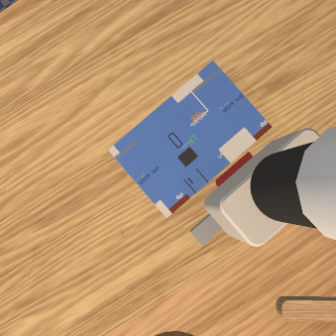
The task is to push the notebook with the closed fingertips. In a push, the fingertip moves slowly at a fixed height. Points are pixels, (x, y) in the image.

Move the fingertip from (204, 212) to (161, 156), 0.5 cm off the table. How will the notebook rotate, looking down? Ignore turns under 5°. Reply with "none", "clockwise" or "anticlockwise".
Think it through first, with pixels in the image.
In the image, it goes mostly up.
The center of mass is at (189, 139).
The push's line passes left of the center of mass.
Pushing up, left of the center of mass, turns it clockwise.
Answer: clockwise
